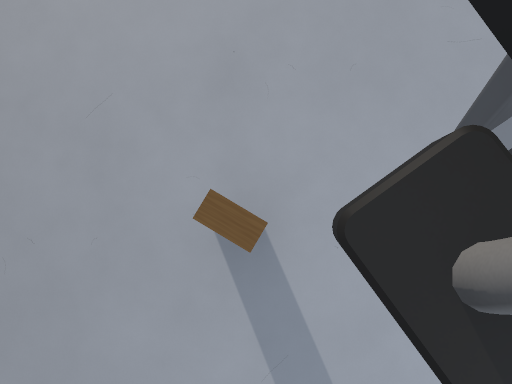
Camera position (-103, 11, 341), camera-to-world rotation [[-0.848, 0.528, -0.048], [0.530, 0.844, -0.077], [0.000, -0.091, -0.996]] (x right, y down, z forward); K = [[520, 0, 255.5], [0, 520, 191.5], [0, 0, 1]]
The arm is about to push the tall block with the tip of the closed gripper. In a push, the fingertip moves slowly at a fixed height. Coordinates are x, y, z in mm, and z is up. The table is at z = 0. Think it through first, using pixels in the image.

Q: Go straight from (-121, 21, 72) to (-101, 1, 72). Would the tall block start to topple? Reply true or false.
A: Center of mass: (234, 223)
Path: (295, 238) to (243, 225)
The push is 72 mm up, and the edge of the base is 17 mm past the center of mass.
Tipping takes table friction over about 0.2, and most tables have more.
Answer: true
